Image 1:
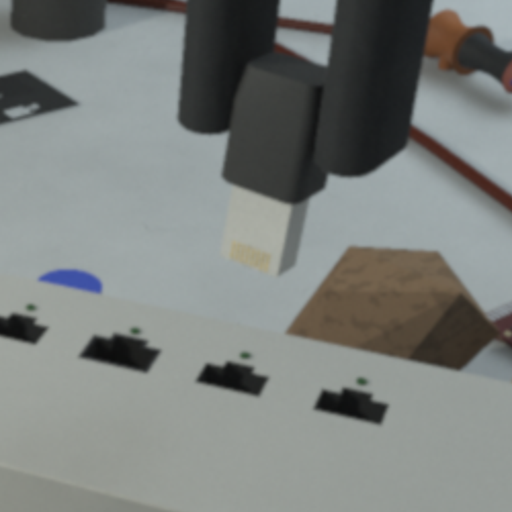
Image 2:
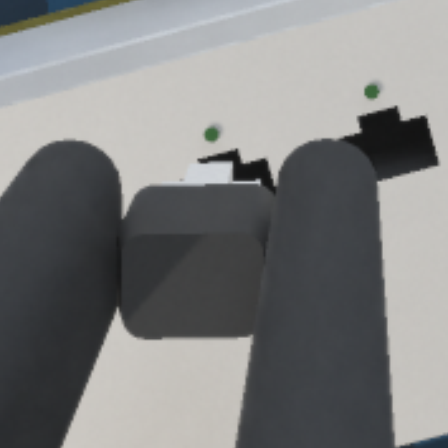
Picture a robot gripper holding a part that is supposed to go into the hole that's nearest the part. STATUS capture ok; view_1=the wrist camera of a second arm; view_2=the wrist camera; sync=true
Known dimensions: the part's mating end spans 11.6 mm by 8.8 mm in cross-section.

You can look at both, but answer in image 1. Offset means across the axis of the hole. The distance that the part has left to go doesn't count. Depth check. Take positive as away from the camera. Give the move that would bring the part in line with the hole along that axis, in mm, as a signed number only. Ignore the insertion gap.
-5

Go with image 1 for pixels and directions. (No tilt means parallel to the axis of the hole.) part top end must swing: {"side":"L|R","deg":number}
{"side":"L","deg":3.8}

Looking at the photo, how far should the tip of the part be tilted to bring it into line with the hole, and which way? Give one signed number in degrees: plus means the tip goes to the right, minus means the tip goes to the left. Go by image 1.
3.8°

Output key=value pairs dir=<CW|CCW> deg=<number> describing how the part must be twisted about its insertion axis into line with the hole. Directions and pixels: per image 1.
dir=CCW deg=15.2

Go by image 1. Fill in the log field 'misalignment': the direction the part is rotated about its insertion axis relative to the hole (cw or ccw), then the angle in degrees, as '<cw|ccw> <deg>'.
cw 15.2

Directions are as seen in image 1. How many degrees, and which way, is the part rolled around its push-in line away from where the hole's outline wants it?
15.2° clockwise.

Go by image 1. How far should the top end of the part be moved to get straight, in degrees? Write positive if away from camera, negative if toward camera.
-3.2°

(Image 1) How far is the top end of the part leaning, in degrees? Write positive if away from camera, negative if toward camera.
+3.2°

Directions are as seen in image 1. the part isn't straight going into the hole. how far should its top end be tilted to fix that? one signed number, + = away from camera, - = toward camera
-3.2°

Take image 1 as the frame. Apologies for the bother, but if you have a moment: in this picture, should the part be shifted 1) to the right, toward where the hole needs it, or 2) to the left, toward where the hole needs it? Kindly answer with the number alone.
2

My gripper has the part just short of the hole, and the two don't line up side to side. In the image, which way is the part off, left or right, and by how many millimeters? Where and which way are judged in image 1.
Right, 2 mm
